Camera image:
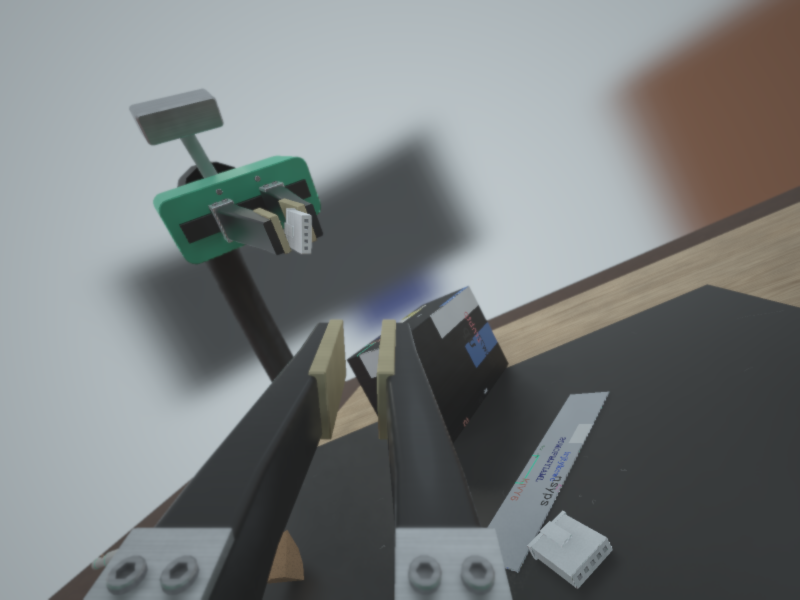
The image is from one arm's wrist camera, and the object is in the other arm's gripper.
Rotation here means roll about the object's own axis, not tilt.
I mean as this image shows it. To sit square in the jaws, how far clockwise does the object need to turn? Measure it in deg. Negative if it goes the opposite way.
-22
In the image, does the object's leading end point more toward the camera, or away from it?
Toward
